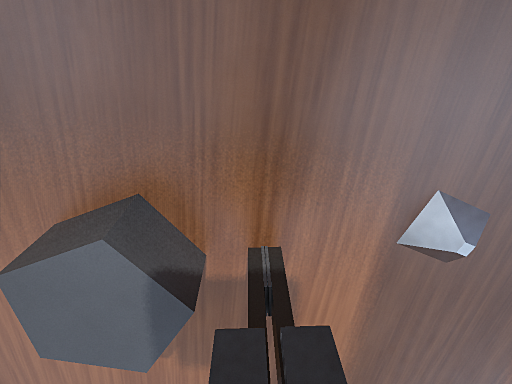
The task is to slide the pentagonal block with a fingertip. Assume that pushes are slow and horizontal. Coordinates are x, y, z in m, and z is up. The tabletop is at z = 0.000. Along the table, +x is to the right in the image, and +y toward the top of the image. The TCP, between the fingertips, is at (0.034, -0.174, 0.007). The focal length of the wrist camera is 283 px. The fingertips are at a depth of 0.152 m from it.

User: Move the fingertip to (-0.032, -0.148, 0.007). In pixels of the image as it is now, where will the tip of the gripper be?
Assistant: (131, 220)

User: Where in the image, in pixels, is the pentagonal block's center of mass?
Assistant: (116, 284)

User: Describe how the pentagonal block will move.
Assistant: It slides, and turns counterclockwise by about 20° (seen from above).

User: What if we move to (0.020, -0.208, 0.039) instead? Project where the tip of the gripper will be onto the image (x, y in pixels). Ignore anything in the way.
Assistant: (237, 359)
